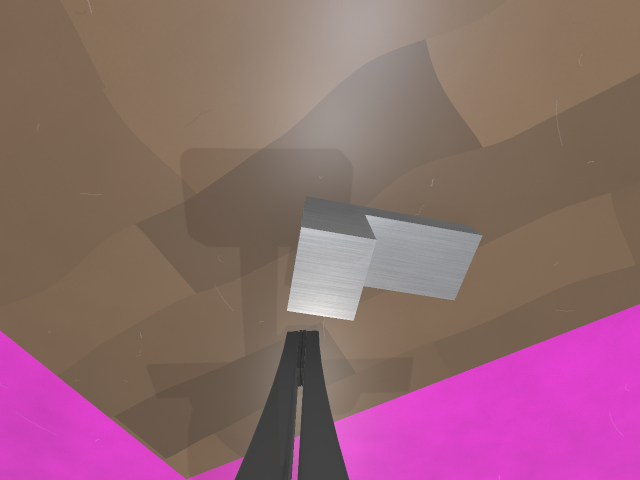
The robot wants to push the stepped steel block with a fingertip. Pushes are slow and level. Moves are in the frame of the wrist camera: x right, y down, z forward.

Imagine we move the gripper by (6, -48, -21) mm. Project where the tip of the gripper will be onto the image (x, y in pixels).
(316, 235)

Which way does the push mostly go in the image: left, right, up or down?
up

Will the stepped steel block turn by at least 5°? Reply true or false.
true
